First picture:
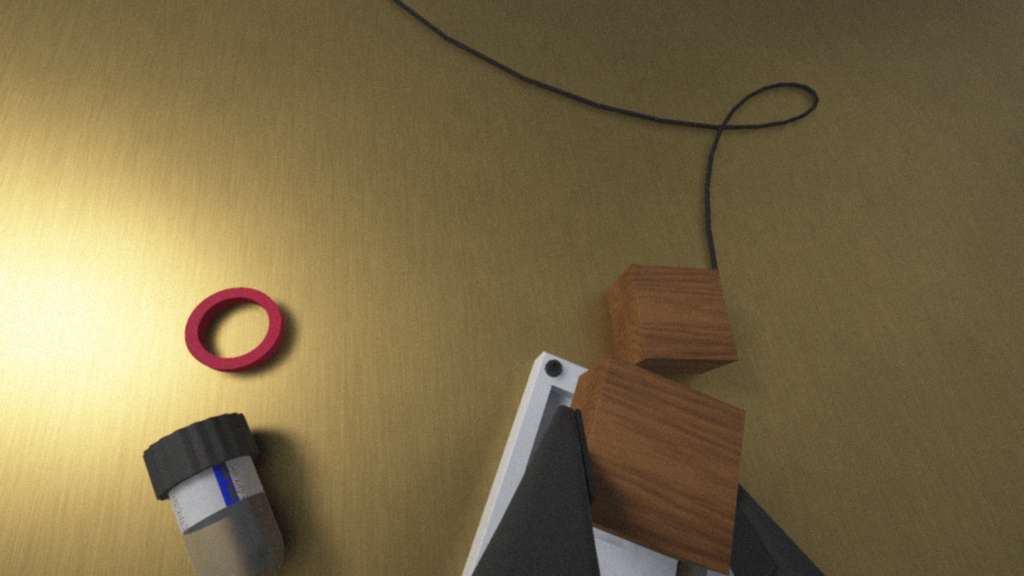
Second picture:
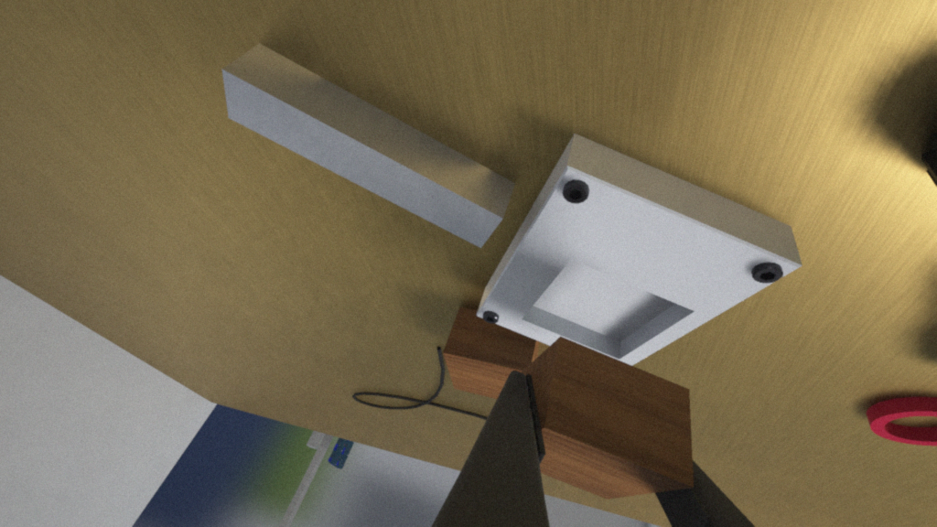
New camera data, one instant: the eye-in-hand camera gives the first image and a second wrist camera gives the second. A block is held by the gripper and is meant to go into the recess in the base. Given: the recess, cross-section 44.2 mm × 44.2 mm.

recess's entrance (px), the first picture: (589, 463)
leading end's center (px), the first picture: (622, 461)
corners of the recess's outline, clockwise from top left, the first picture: (551, 384), (656, 427), (632, 552), (514, 505)
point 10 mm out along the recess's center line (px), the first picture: (600, 462)
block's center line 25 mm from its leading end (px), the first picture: (663, 457)
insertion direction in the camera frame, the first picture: [-0.19, 0.39, 0.90]
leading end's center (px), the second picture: (590, 384)
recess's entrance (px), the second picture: (598, 315)
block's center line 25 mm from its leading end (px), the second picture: (580, 463)
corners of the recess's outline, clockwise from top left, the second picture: (570, 259), (694, 311), (619, 359), (521, 319)
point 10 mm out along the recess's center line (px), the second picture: (595, 339)
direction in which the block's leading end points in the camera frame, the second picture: [0.29, -0.75, 0.60]
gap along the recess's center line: 27.4 mm
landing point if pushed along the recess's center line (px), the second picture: (597, 315)
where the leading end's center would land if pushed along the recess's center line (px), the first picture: (590, 464)
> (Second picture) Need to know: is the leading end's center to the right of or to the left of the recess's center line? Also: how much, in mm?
left, 0.2 mm
